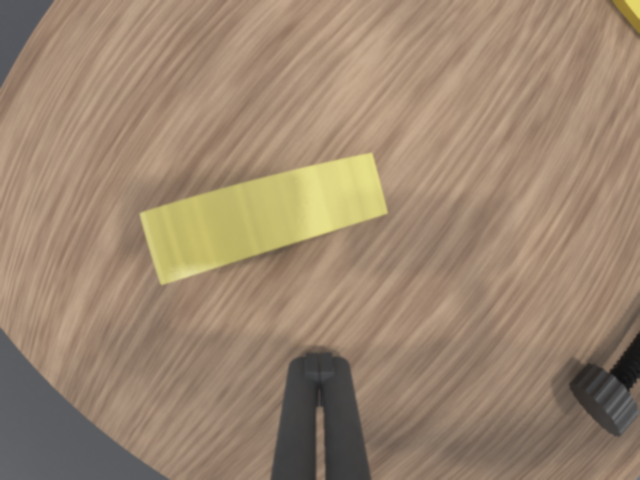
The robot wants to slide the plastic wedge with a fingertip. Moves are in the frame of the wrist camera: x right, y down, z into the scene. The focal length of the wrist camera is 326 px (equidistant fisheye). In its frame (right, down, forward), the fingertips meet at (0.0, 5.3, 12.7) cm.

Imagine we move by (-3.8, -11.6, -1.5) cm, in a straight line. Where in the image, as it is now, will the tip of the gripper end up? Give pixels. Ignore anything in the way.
(222, 78)

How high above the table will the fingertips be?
0.8 cm

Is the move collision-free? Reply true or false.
false
